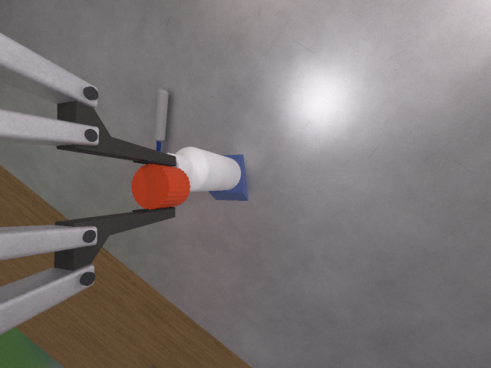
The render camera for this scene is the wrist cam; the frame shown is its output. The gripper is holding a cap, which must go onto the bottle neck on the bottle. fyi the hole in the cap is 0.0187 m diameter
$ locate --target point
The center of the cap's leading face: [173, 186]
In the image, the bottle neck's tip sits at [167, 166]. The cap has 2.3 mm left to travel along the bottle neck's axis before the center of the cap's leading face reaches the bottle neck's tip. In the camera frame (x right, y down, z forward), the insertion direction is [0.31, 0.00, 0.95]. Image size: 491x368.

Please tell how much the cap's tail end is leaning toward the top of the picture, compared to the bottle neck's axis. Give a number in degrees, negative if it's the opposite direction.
1
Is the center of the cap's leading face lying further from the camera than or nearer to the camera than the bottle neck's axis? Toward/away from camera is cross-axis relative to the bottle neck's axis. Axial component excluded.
nearer
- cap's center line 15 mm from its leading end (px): [156, 186]
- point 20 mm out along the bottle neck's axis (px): [143, 163]
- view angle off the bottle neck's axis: 39 deg
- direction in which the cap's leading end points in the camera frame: [0.29, 0.01, 0.96]
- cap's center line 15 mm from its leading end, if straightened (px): [155, 186]
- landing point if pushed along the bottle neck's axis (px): [175, 186]
